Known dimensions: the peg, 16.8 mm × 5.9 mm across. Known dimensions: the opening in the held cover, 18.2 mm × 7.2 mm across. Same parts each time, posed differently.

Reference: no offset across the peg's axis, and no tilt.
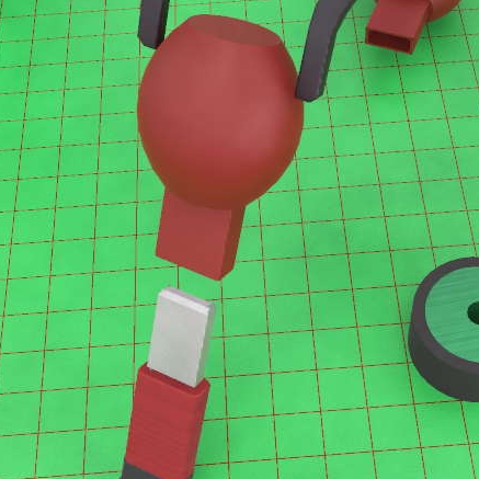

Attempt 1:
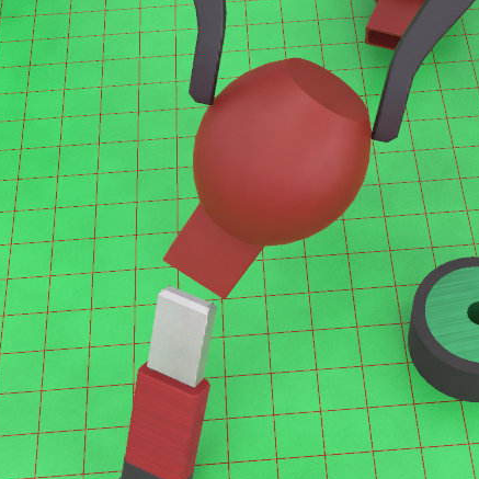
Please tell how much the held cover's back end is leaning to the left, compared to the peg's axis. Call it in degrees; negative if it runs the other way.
-20.4

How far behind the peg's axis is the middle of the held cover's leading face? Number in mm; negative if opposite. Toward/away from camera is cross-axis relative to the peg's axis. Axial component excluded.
-0.7

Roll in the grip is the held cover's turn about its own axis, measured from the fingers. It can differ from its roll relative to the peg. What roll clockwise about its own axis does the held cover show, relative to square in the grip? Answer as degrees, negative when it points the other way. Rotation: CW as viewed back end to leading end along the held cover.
7.7

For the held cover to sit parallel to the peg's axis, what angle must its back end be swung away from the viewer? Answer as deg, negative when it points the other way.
8.3
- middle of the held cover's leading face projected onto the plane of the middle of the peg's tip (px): [193, 298]

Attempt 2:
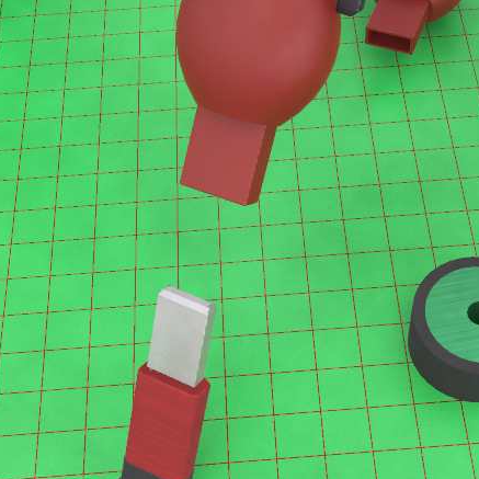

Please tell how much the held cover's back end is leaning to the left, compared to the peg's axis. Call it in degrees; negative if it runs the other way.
-3.5

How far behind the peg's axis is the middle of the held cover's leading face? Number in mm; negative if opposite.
6.8

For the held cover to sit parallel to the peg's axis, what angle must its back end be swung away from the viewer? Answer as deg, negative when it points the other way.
-12.9
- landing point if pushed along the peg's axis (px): [201, 286]

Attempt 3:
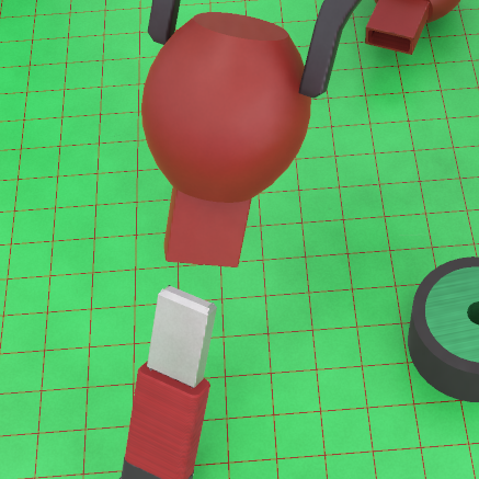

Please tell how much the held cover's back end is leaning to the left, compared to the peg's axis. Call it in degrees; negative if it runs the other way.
0.0

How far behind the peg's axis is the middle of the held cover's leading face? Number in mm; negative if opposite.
3.7

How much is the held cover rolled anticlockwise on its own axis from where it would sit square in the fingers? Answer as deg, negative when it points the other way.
31.9

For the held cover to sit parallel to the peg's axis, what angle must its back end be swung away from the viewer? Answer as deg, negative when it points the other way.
0.0
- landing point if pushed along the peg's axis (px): [194, 290]

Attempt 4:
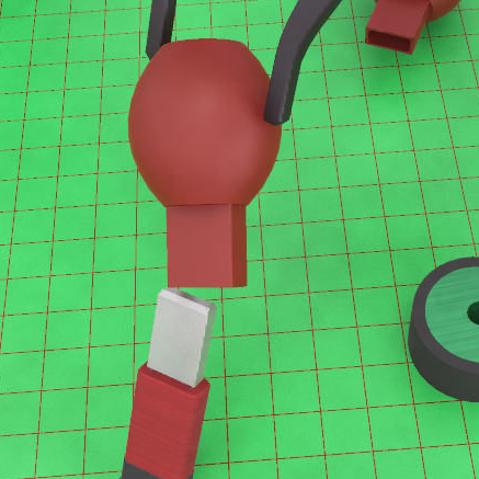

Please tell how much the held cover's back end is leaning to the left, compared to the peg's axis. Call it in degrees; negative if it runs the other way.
11.1

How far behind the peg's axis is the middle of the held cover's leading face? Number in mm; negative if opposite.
-3.7

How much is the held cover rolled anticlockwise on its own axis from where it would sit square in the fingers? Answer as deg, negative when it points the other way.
11.3

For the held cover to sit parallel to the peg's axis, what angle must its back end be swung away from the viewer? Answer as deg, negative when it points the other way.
-28.9
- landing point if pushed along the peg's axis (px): [204, 306]

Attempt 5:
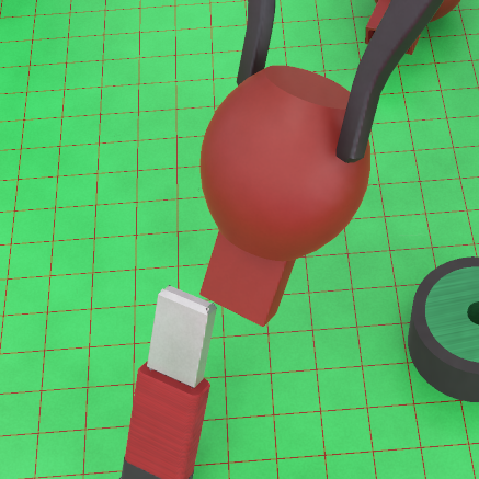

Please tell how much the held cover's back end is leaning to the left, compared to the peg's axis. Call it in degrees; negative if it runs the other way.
-5.7

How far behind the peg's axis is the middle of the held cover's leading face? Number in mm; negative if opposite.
-6.1

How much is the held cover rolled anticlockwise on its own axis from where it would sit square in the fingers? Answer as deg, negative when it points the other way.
31.9

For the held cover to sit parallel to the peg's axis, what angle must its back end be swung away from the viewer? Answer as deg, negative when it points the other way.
2.2
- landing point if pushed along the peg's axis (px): [235, 316]

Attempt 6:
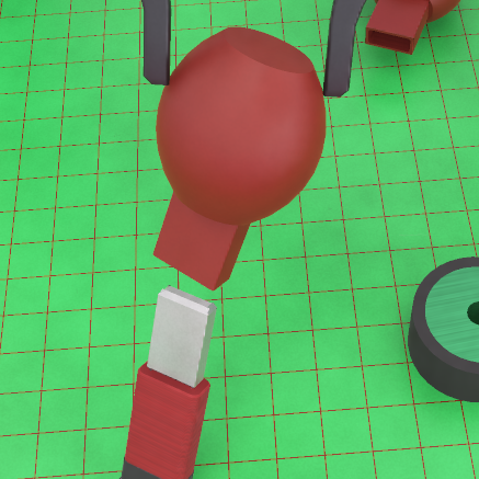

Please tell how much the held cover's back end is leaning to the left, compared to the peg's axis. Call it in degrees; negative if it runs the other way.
-8.2

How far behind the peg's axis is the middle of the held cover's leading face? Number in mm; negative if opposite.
-1.7

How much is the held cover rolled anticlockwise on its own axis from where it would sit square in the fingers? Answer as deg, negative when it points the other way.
-27.3

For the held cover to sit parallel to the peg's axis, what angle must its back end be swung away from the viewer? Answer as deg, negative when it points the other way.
3.6
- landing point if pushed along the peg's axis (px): [185, 299]
